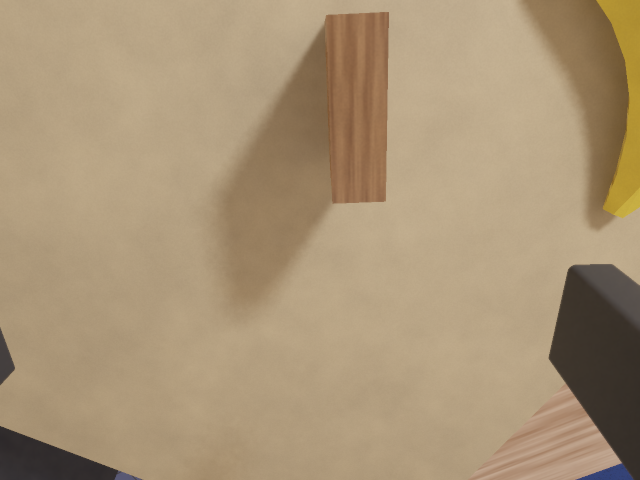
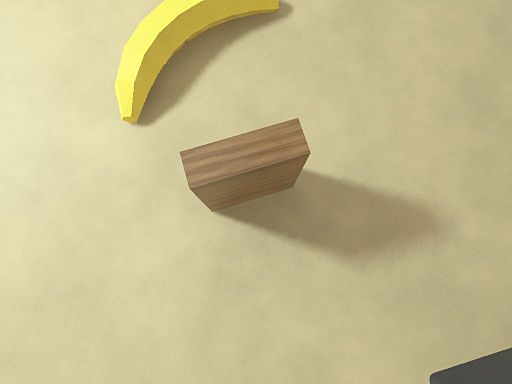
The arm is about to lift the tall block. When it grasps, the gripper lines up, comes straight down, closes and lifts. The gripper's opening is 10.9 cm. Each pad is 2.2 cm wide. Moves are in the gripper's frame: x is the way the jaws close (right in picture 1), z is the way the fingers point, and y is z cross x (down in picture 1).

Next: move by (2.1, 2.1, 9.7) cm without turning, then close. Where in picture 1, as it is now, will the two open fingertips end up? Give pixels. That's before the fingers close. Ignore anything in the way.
(220, 229) and (487, 224)

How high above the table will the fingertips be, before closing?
4.0 cm

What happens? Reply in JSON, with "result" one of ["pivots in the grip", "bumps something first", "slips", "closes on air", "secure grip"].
{"result": "closes on air"}

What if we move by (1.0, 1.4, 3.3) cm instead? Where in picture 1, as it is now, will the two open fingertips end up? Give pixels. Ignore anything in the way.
(128, 297) and (525, 289)

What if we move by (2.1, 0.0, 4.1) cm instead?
(169, 238) and (560, 229)

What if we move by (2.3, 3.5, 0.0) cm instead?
(149, 449) and (631, 442)

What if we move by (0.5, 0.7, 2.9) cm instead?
(101, 282) and (519, 273)

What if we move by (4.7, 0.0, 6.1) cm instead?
(270, 211) and (615, 204)

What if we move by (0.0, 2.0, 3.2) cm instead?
(96, 319) and (488, 312)
